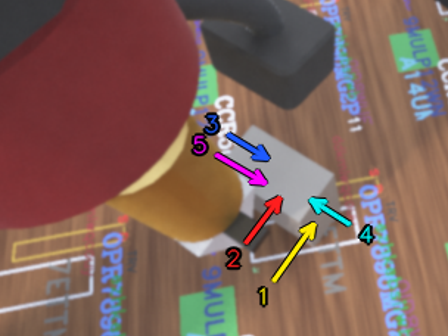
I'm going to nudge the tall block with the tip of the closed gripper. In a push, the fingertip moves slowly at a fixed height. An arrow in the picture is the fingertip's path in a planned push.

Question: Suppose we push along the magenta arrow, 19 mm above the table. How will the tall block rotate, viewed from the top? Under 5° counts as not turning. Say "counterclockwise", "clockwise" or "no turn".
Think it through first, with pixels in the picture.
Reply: The push goes from (216, 155) to (264, 182).
In the picture, it goes mostly right.
The center of mass is at (285, 191). Projected to the push's height, it's at (289, 197).
The push's line passes through the center of mass.
Pushing right, through the center of mass, slides it with almost no turn.
Answer: no turn
